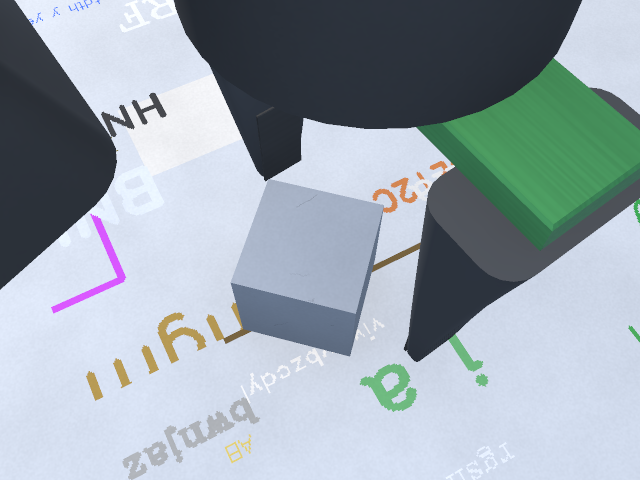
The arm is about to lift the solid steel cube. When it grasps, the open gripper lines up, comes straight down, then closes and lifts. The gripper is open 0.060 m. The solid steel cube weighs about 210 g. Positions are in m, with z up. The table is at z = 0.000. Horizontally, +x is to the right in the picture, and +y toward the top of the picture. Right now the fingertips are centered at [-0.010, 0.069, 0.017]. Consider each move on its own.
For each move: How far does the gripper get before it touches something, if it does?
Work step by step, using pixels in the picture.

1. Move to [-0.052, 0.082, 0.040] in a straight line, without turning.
Path of the gripper's tip: [348, 247] to [175, 154]
Height above the table: 0.017 m to 0.040 m
After 0.015 m, a finger hits the solid steel cube at [354, 323].
Answer: About 0.015 m

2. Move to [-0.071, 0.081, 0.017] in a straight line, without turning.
Path of the gripper's tip: [348, 247] to [122, 206]
Height above the table: 0.017 m to 0.017 m
After 0.015 m, a finger hits the solid steel cube at [352, 332].
Answer: About 0.015 m
